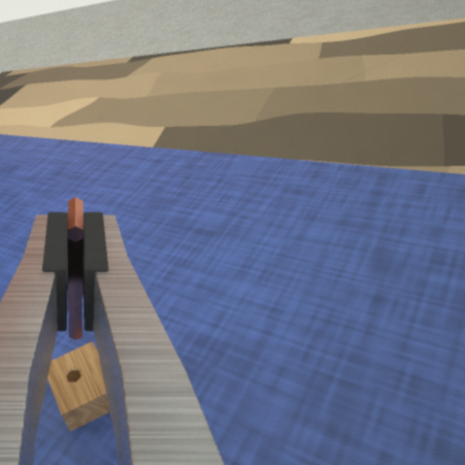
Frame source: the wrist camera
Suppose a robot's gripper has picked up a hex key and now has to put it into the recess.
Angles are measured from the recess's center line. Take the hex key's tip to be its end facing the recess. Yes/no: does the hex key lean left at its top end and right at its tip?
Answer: no

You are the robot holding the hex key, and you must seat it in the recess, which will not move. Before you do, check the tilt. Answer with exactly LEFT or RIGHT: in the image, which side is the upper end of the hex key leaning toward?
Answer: RIGHT

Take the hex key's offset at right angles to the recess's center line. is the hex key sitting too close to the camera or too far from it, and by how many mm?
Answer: too far from the camera, 4 mm

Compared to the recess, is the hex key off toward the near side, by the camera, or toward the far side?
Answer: Toward the far side, 4 mm.

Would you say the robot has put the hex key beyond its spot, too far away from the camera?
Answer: Yes

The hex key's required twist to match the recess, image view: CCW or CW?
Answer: CCW

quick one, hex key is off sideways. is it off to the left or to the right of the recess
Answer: to the right
